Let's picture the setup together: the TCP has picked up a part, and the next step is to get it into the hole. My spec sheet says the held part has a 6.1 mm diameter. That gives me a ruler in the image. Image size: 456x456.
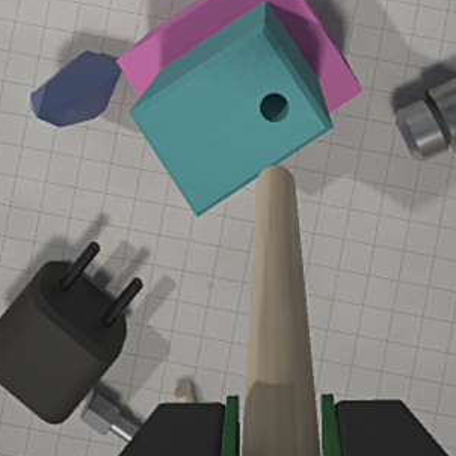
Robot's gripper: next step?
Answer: It's lined up and straight, so guide it straight in.
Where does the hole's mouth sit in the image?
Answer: (274, 107)
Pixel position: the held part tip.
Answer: (275, 185)
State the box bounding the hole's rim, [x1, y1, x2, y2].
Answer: [259, 92, 289, 122]
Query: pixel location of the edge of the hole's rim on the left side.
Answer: (259, 107)
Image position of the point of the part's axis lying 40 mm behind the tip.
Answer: (280, 425)
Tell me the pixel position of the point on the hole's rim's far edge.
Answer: (274, 122)
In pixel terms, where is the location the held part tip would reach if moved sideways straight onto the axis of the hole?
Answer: (276, 185)
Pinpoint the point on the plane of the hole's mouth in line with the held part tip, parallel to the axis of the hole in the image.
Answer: (274, 107)
